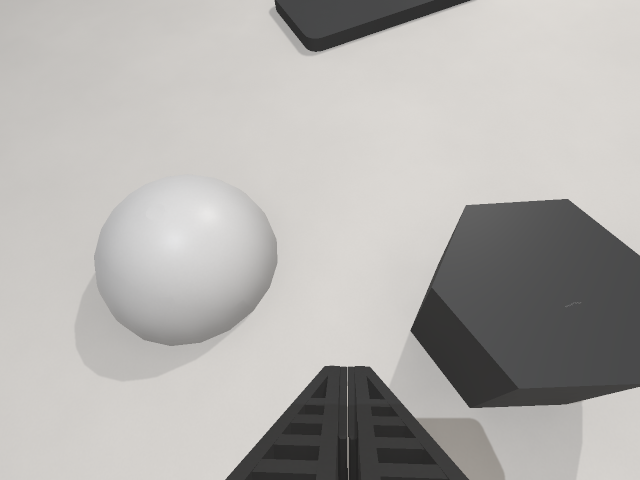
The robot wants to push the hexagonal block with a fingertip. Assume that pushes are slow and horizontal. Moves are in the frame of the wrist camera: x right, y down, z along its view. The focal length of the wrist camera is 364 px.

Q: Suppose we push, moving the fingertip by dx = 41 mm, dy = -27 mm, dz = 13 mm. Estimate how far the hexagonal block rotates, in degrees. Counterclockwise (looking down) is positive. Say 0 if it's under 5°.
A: -15

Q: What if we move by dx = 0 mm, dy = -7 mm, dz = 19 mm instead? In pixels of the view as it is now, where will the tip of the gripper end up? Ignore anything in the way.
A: (343, 348)

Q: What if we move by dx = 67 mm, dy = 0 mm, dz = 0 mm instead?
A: (576, 393)

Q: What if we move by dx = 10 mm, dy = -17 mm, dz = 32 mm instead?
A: (367, 312)

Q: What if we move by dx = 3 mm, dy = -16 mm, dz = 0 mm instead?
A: (357, 336)

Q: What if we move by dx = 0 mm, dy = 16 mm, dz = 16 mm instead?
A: (343, 419)

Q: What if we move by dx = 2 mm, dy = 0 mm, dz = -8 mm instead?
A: (355, 406)

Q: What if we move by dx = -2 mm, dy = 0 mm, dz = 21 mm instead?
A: (338, 367)
